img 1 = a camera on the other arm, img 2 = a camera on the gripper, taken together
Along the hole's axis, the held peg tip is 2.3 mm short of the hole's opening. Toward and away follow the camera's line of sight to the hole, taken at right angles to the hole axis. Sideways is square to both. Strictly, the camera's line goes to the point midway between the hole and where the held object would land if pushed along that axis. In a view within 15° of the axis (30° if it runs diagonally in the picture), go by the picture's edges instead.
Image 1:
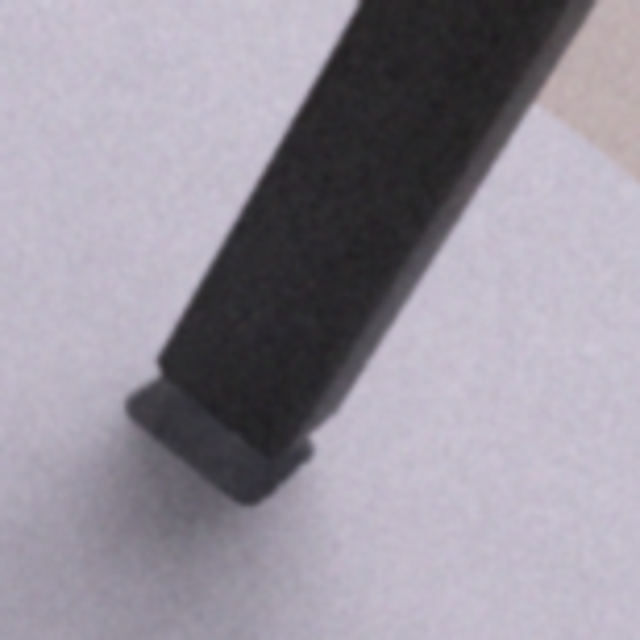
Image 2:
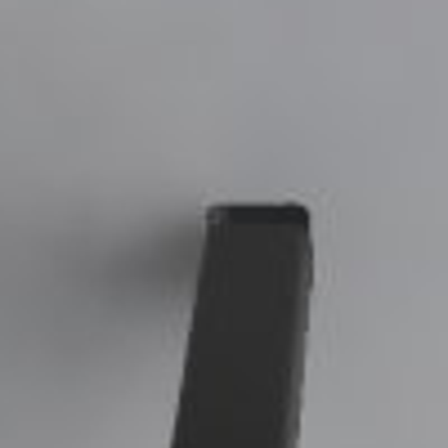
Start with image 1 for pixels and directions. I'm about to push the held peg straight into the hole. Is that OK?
Yes. It's lined up and straight, so push it straight in.
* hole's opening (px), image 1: [221, 427]
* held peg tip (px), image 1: [246, 388]
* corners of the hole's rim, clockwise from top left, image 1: [118, 407], [193, 347], [320, 447], [249, 511]
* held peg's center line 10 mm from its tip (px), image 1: [354, 209]
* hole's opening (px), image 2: [259, 251]
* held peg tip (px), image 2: [258, 267]
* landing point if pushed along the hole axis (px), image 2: [260, 251]
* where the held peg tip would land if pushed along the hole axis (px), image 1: [222, 427]
